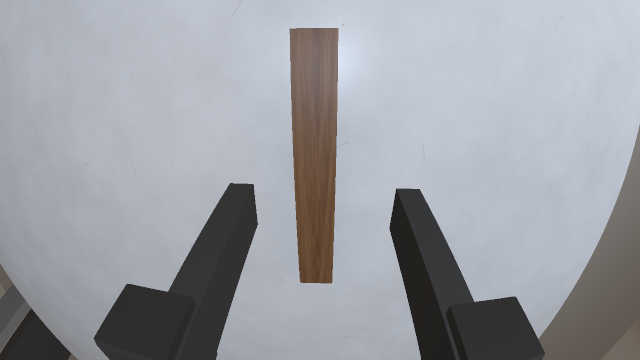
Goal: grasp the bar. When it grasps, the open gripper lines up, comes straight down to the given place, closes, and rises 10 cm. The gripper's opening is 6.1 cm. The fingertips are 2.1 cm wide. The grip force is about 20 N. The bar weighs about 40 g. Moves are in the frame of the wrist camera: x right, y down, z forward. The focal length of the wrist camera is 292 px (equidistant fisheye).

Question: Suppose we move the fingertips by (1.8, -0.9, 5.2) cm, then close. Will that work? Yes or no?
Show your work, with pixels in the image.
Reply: Open fingertips: (303, 182) and (400, 185)
Their height above the table: 0.4 cm
Way in: a finger hits the bar at (301, 176).
Answer: No

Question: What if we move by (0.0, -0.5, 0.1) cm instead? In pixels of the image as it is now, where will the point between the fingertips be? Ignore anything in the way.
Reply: (324, 196)

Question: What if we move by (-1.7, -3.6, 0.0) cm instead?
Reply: (284, 125)

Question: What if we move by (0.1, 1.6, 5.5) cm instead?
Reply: (324, 223)

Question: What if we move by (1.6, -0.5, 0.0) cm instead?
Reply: (359, 194)

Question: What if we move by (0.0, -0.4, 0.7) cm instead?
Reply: (323, 198)

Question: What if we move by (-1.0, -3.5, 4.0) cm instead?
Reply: (305, 140)

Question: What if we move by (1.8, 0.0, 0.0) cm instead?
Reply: (364, 207)

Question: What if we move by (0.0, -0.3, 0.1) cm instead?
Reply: (324, 199)
